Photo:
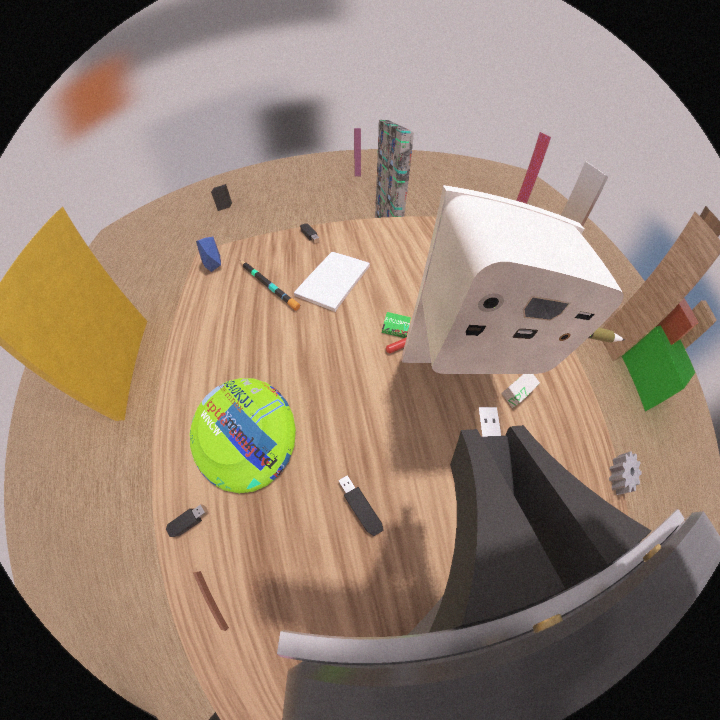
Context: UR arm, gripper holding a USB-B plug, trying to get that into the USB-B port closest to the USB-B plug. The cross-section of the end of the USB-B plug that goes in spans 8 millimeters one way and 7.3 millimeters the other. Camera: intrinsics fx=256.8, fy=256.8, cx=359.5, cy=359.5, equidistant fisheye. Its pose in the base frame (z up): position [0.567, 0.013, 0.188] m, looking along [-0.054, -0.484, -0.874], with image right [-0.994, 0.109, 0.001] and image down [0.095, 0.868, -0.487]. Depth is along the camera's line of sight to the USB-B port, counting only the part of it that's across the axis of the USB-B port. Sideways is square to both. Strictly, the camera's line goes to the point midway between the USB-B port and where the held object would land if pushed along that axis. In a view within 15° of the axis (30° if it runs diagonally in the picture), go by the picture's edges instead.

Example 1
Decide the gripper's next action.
Swing the USB-B plug's back end 5.4° away from the viewer, pivoting on its tip. Shift the USB-B plug 3 mm to the right and 1 mm toward the viewer. Then push it straight in.

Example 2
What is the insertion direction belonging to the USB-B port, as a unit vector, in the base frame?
[-0.13, -0.99, 0.00]

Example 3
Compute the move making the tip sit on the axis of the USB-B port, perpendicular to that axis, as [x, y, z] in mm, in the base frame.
[-2.3, 0.3, 2.5]

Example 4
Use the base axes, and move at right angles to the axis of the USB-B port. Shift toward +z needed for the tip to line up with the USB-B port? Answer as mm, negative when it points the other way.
2

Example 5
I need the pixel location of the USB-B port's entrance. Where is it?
(474, 330)

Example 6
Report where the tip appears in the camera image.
(483, 410)

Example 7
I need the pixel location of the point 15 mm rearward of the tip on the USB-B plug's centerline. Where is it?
(488, 447)

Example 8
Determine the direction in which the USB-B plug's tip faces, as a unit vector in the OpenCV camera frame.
[0.07, -0.83, 0.55]

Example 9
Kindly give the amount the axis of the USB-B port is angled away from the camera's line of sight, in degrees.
57.3°

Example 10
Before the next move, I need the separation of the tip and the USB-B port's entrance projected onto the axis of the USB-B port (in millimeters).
37 mm

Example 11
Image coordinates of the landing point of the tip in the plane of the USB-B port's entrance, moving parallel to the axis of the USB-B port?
(468, 333)

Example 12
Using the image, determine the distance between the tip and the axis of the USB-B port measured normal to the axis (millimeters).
3 mm
